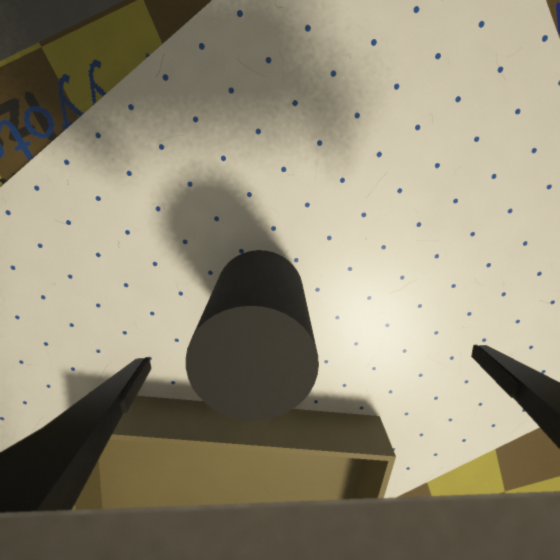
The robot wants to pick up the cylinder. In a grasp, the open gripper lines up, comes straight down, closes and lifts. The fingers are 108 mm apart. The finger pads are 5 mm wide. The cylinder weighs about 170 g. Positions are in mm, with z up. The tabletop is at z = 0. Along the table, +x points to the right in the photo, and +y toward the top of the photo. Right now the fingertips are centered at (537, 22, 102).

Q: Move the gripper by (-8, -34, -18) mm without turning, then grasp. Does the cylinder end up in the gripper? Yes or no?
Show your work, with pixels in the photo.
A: Open fingertips: (155, 407) and (413, 397)
Their height above the table: 84 mm
Way in: clear.
Between the pads: nothing. They close 2 mm short of it.
Answer: No

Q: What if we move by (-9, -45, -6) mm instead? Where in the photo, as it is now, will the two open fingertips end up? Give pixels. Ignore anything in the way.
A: (147, 453) and (420, 442)

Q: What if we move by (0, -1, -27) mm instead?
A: (174, 327) and (436, 317)

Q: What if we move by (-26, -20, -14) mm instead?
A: (101, 387) and (376, 377)

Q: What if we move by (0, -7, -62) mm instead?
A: (193, 305) and (403, 298)

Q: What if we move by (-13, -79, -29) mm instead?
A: (163, 467) and (383, 458)

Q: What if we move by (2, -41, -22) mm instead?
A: (185, 414) and (431, 405)

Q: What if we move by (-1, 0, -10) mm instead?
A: (157, 346) and (453, 335)
